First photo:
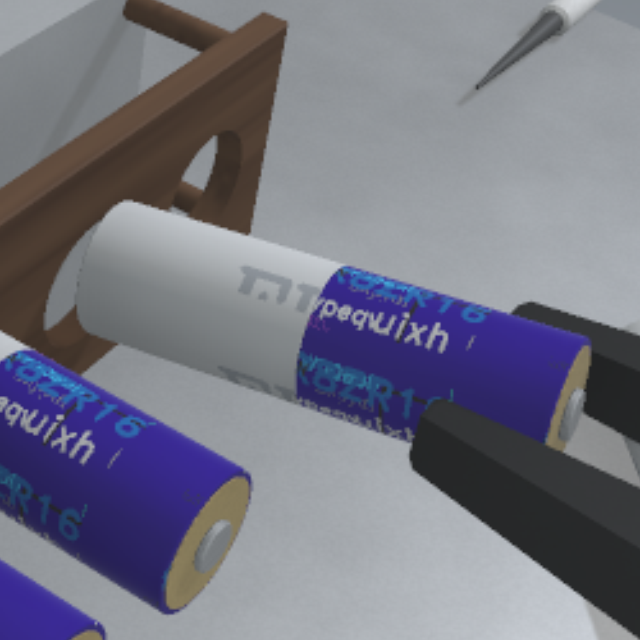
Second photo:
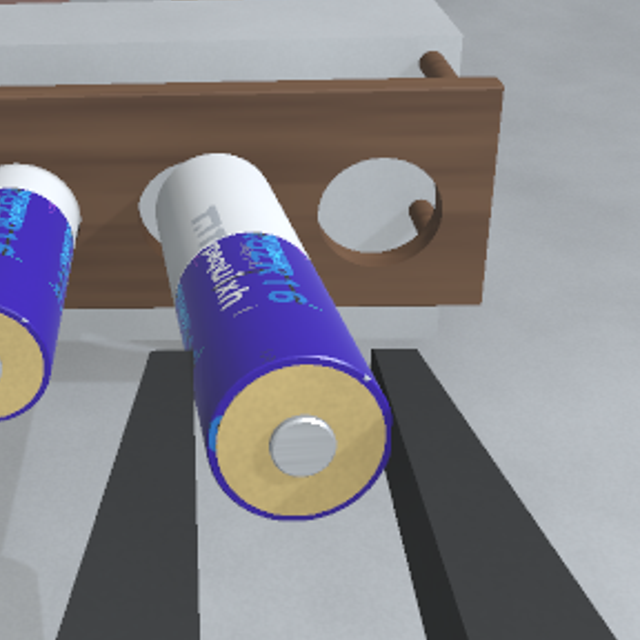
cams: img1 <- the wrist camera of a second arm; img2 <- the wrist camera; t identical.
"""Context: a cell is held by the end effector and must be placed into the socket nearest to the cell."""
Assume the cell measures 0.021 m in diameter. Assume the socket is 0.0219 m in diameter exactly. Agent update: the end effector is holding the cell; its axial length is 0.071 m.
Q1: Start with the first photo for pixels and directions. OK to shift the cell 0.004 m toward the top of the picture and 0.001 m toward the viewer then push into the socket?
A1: No. That move goes the wrong way. Swing the cell's back end 8.9 deg toward the bottom of the picture, pivoting on its tip. Shift the cell 0.004 m toward the bottom of the picture and 0.001 m toward the viewer. Then push it straight in.
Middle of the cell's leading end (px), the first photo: (109, 266)
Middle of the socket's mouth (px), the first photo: (89, 282)
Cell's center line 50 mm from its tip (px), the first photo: (423, 367)
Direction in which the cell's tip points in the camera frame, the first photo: [-0.86, -0.28, 0.42]
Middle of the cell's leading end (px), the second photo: (214, 209)
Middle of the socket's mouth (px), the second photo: (198, 215)
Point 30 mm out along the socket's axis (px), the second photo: (202, 311)
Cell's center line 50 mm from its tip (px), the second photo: (267, 351)
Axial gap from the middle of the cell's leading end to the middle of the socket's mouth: 0.002 m
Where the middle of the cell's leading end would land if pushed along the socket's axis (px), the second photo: (214, 204)
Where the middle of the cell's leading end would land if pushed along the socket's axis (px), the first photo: (101, 262)

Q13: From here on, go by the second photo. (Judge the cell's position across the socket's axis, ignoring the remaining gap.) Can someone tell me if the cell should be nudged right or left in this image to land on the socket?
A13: It should be nudged left.

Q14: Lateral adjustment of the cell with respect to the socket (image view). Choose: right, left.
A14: Left

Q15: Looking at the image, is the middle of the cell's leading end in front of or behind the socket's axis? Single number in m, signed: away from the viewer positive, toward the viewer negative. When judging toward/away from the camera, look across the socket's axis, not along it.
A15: -0.002

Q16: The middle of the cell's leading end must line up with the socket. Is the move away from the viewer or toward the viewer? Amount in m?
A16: Away, 0.002 m
